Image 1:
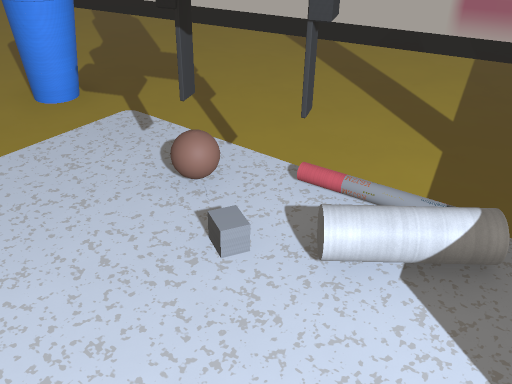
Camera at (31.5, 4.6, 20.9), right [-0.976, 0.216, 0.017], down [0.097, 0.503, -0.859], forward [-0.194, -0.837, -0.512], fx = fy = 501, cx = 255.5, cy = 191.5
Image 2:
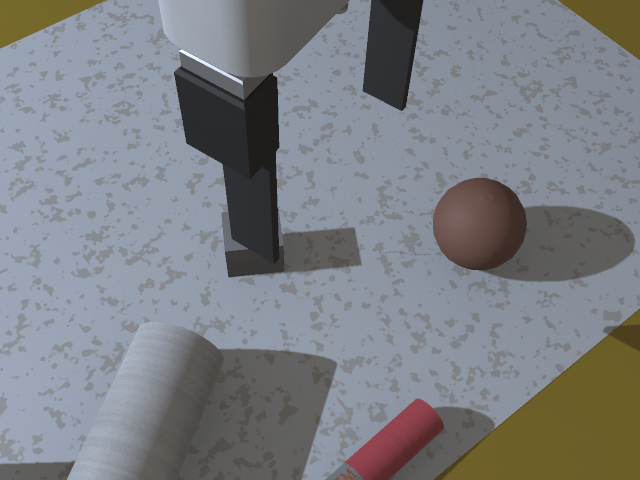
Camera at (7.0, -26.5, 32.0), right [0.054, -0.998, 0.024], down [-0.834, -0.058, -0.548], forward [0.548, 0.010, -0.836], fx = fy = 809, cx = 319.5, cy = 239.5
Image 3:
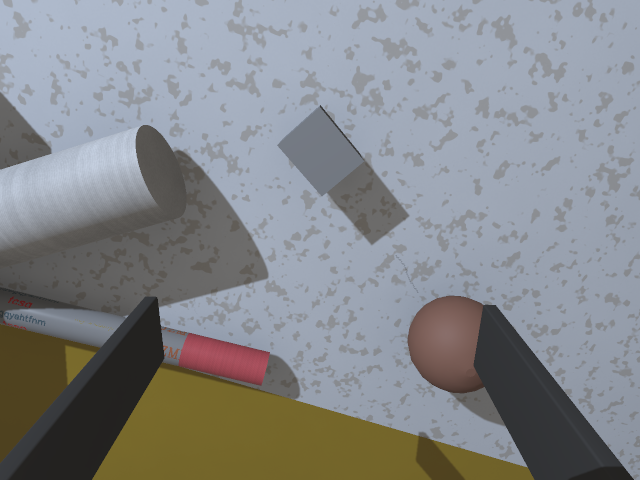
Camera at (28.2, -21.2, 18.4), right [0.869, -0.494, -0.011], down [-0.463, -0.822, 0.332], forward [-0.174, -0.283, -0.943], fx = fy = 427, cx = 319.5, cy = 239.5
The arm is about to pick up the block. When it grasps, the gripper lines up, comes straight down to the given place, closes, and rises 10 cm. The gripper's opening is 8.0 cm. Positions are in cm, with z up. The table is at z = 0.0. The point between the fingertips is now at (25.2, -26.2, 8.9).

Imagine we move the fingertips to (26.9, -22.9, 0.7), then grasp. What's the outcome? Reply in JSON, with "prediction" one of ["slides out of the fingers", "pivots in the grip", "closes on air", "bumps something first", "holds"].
{"prediction": "holds"}

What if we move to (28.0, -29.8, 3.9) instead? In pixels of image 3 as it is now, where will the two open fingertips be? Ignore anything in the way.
(325, 300) and (538, 305)

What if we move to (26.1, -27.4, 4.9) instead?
(245, 281) and (476, 287)
